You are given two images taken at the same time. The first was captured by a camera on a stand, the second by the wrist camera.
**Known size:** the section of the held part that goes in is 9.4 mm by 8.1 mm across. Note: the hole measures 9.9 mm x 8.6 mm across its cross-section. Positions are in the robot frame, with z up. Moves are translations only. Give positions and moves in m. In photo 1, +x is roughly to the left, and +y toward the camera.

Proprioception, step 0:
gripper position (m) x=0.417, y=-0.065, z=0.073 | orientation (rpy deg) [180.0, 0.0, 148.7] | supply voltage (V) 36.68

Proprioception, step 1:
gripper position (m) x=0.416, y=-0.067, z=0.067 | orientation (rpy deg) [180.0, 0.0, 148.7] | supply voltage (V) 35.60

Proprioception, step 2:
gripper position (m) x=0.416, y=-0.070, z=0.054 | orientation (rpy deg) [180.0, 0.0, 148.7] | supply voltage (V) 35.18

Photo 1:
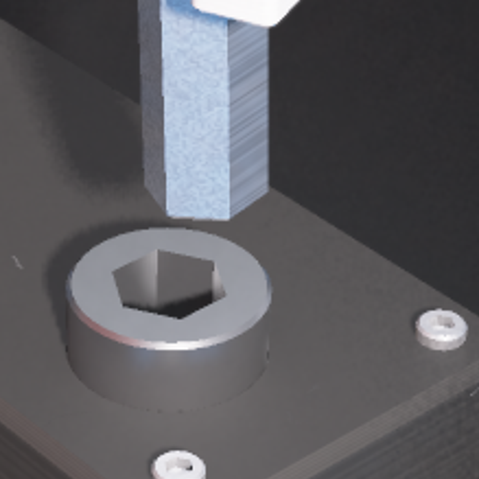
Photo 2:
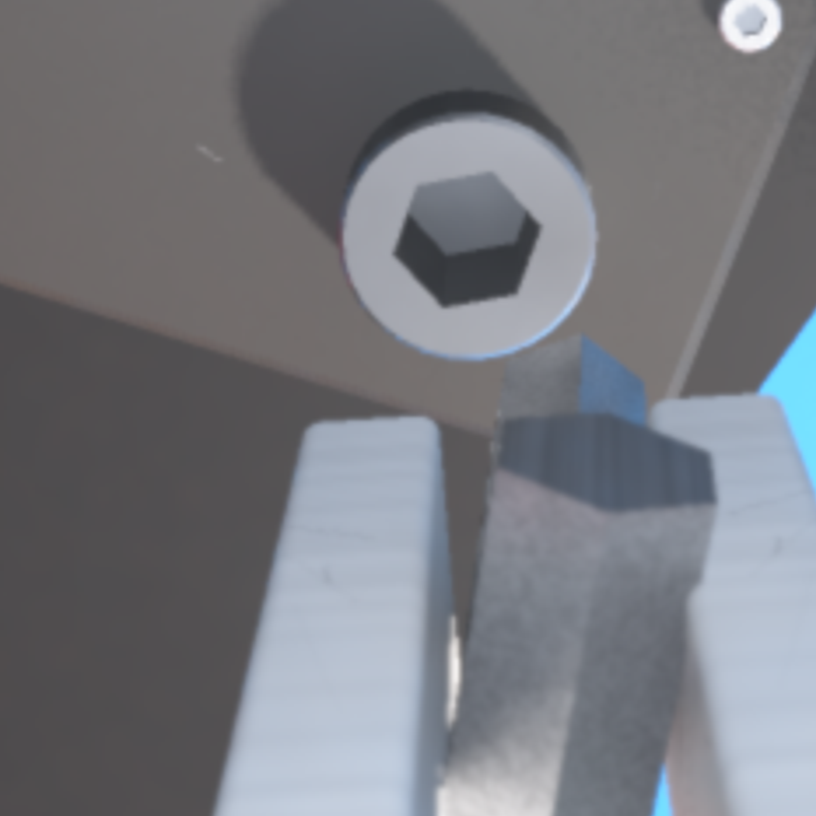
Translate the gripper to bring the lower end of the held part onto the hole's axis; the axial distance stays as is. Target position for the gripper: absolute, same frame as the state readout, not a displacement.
x=0.418, y=-0.078, z=0.054
